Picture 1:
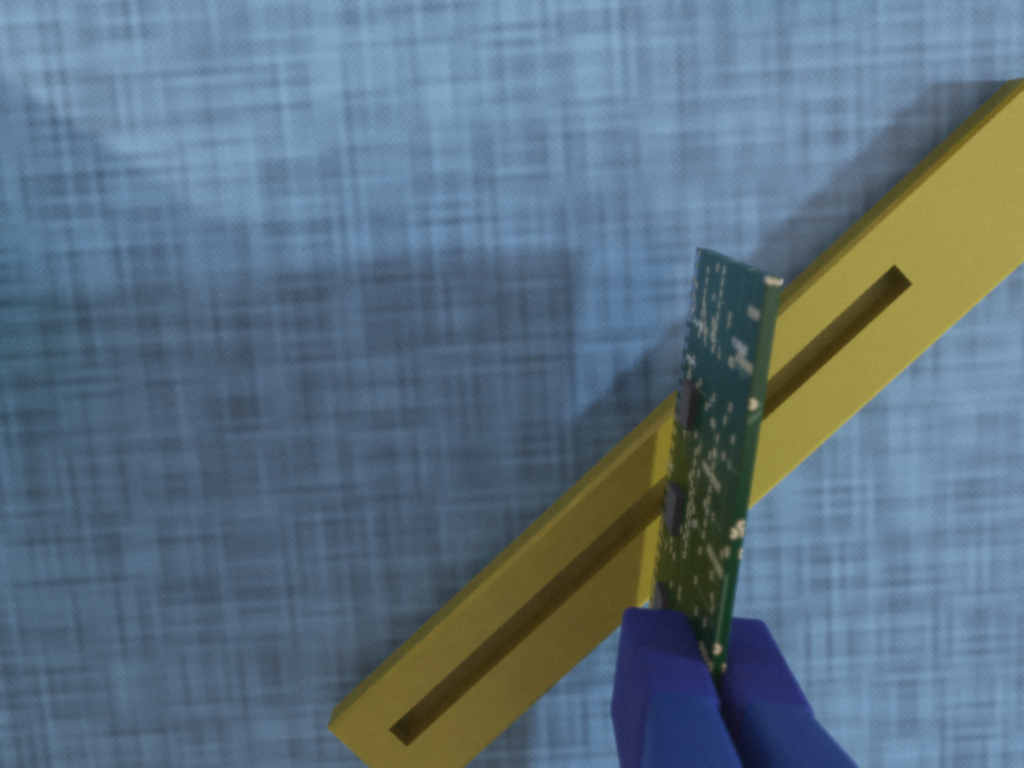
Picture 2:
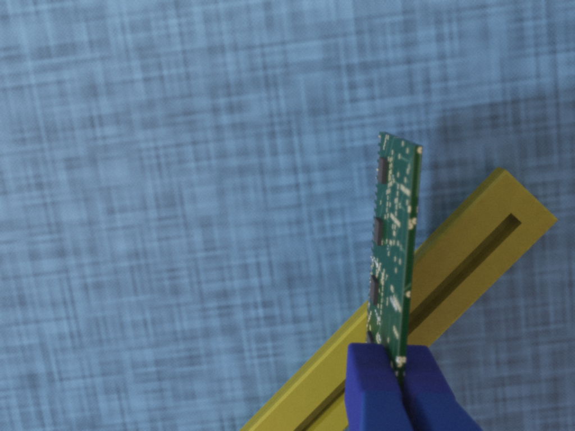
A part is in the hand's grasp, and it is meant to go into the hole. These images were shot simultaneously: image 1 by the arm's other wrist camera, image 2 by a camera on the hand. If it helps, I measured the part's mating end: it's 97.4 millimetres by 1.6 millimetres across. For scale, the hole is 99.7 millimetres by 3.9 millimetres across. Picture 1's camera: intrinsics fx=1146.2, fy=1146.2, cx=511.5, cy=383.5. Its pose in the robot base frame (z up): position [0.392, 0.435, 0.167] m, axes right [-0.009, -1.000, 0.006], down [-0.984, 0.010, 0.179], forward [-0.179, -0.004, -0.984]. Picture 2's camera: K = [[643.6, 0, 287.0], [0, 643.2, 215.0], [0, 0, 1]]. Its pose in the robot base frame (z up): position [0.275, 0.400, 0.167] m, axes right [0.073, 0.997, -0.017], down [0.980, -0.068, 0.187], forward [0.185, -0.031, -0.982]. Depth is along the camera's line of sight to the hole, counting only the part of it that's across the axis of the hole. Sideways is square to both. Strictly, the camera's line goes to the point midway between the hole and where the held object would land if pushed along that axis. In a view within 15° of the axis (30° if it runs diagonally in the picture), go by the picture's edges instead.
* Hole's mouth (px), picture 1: (641, 514)
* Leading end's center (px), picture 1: (656, 584)
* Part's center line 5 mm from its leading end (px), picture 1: (660, 597)
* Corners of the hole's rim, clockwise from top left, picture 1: (390, 727), (892, 266), (910, 286), (408, 745)
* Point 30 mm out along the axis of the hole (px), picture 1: (671, 588)
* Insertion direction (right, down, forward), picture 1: [-0.01, -0.18, 0.98]
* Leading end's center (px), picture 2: (369, 322)
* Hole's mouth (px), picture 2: (378, 355)
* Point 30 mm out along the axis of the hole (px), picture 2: (395, 410)
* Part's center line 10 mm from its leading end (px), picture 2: (374, 336)
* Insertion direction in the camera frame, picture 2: [0.02, -0.19, 0.98]
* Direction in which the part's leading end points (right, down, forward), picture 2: [0.01, -0.18, 0.98]
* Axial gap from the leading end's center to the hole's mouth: 0.17 cm
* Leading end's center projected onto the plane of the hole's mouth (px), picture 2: (368, 319)
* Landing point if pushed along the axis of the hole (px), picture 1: (655, 580)
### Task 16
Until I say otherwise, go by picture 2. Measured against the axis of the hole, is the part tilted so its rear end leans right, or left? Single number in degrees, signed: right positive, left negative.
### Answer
1
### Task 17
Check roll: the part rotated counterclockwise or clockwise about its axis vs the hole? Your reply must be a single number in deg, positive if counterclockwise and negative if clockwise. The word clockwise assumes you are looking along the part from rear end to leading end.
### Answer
40
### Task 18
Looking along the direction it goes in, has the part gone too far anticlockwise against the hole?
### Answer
Yes
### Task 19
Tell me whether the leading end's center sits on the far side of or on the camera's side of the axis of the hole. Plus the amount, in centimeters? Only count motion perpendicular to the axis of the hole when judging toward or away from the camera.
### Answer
Camera's side, 1.02 cm
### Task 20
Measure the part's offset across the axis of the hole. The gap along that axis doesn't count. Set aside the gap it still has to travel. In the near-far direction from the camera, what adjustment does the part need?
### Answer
Move it farther from the camera.
